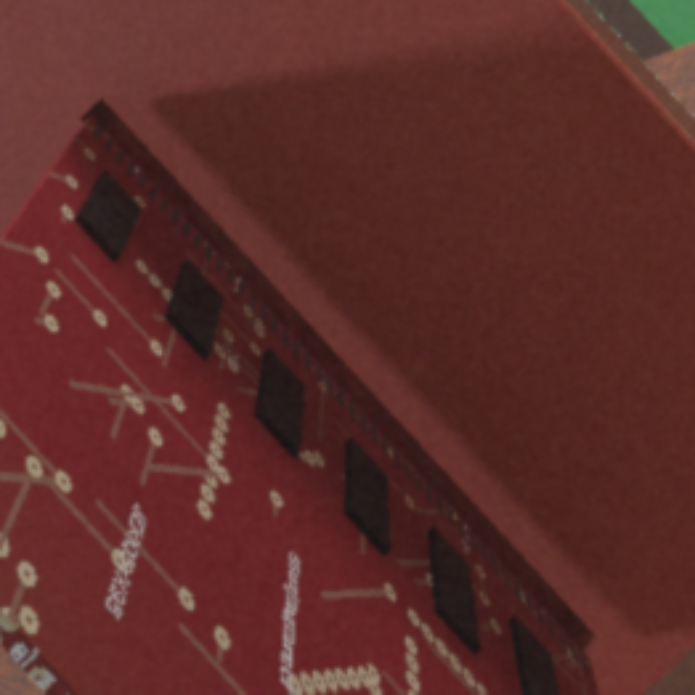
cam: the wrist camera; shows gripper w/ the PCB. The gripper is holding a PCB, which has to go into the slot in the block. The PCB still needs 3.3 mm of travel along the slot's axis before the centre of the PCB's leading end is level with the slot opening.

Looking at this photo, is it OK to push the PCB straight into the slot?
Yes. It's lined up and straight, so slide it straight in.
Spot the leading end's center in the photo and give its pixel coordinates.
[335, 390]
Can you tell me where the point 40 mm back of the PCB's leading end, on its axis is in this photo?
[327, 650]
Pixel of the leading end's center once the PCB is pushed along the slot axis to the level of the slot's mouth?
[336, 375]
